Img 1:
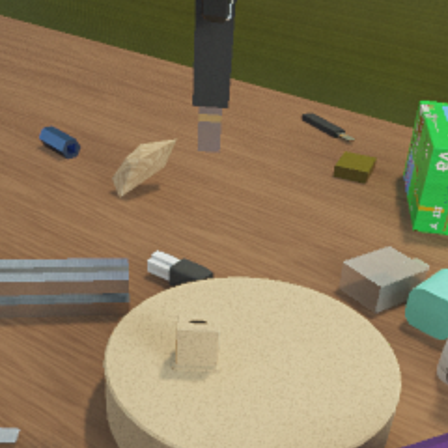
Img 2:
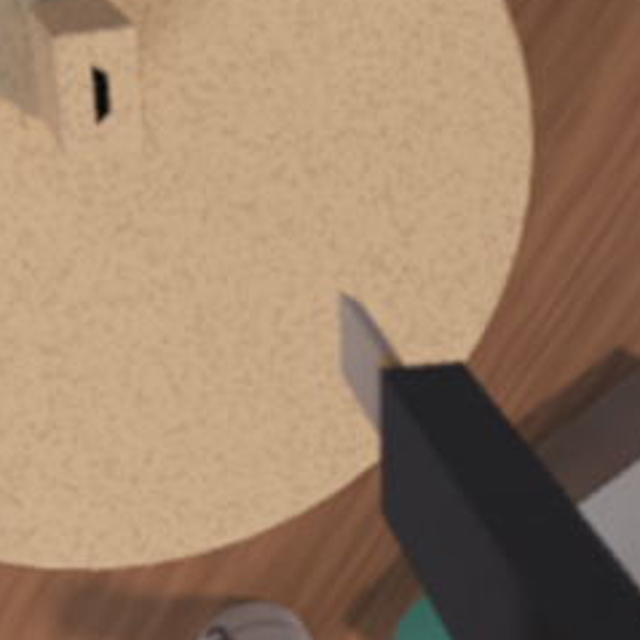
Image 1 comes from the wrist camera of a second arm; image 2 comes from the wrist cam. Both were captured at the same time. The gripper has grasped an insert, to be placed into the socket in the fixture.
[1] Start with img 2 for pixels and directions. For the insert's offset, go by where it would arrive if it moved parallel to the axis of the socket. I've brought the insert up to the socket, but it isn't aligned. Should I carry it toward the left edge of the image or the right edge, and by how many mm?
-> The left edge, 4.8 mm
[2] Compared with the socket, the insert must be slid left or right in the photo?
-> Left
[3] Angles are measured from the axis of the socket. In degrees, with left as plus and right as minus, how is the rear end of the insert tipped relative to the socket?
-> +5°
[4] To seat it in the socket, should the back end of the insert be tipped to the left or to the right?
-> right
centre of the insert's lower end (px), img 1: [208, 150]
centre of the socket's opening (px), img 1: [198, 322]
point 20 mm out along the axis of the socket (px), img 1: [200, 277]
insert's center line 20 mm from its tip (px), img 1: [211, 90]
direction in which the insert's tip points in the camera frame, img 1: [-0.08, 0.75, 0.65]
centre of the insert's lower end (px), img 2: [350, 330]
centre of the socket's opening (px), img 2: [101, 94]
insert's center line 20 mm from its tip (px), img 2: [441, 470]
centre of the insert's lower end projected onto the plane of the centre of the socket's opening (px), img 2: [140, 95]
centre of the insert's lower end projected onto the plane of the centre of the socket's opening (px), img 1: [200, 314]
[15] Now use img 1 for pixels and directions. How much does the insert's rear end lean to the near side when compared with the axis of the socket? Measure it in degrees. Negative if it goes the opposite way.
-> 5
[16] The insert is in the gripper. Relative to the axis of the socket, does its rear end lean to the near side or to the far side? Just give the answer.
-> near side
